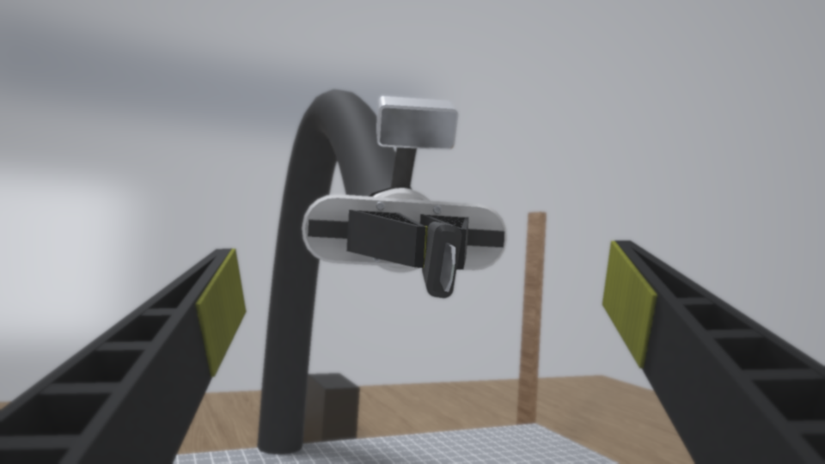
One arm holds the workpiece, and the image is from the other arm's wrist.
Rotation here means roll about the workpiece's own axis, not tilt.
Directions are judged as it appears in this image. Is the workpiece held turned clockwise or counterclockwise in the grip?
clockwise
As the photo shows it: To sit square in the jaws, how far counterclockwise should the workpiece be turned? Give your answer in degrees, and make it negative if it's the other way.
+5
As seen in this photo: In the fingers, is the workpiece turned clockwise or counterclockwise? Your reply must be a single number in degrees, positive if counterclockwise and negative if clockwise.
-5
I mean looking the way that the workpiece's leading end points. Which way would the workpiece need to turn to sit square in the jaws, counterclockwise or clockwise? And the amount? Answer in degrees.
clockwise, 5 deg
